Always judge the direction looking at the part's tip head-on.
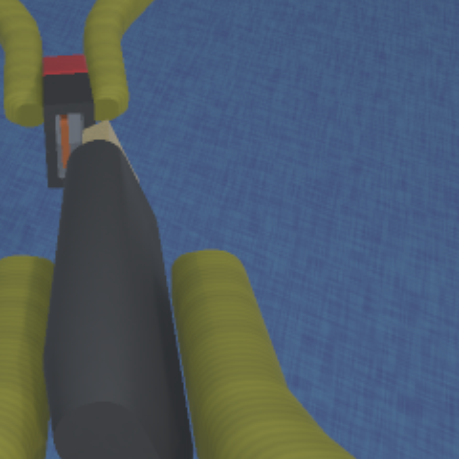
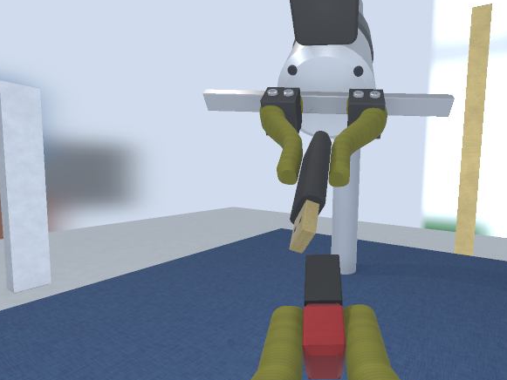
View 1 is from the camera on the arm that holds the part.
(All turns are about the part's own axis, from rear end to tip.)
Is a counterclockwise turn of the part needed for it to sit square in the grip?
Yes

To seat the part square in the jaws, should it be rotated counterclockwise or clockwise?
Counterclockwise

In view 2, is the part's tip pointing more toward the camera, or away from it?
Toward
